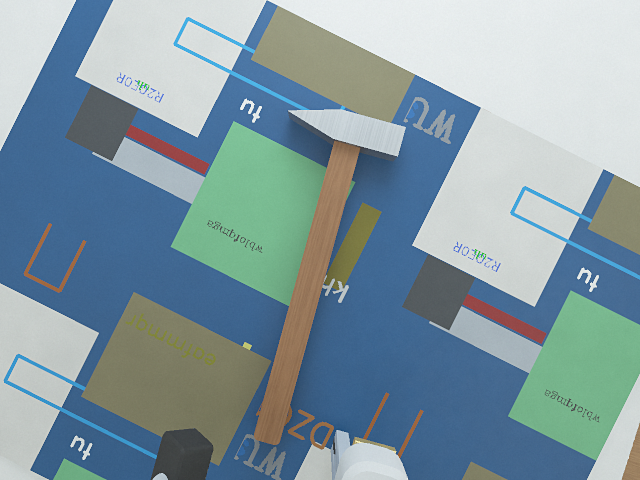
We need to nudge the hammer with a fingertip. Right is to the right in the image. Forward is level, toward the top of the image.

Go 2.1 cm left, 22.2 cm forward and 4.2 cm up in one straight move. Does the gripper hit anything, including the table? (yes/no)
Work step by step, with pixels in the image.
Path of the gripper's tip: [339, 441] to [312, 157]
Height above the table: 0.8 cm to 5.0 cm
Nothing is in the way.
Answer: no
